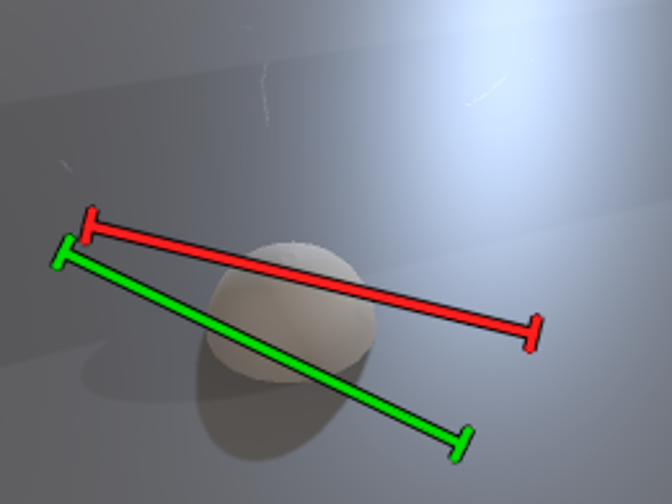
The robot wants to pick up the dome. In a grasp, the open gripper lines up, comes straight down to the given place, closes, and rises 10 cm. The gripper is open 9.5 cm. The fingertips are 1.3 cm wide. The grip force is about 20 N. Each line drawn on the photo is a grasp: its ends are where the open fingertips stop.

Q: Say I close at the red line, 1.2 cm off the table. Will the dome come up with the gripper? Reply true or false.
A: false
